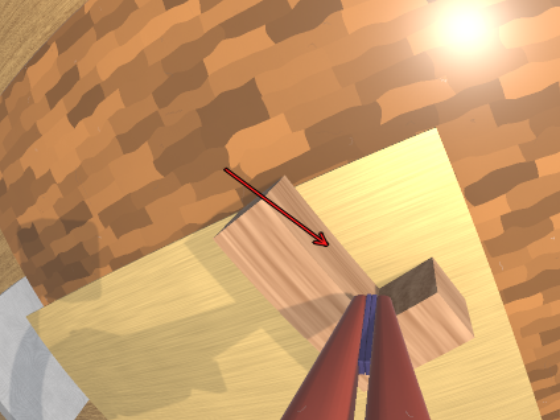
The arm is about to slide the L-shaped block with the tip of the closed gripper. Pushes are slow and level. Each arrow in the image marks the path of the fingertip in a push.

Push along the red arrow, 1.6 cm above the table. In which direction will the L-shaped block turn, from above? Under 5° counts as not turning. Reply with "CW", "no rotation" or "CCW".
CW
